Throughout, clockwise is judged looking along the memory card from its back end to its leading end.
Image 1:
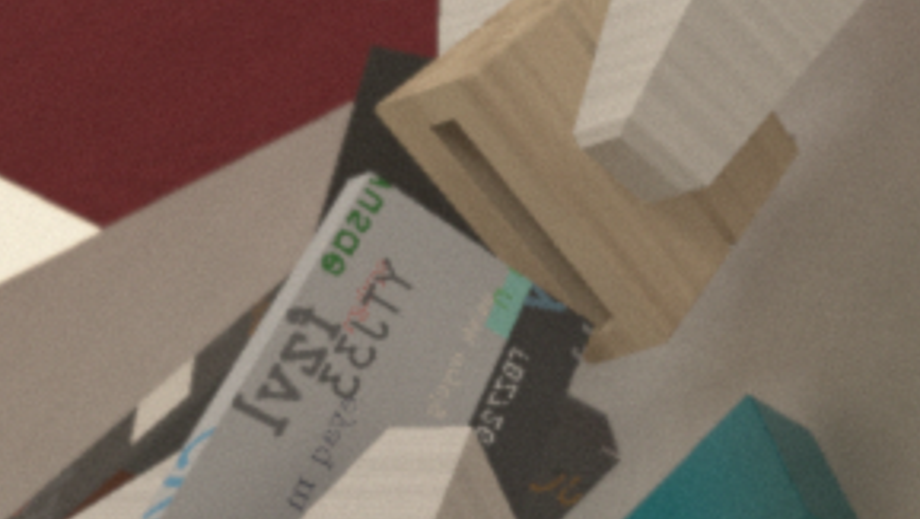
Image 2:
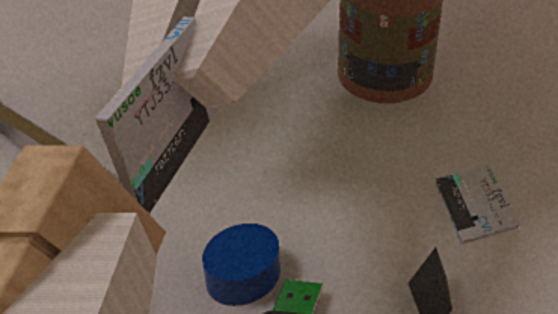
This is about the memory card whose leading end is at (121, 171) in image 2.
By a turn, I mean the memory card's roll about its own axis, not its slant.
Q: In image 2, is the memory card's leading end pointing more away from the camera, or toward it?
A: toward

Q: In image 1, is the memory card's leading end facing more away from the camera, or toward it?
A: away

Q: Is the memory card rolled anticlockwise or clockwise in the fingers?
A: anticlockwise
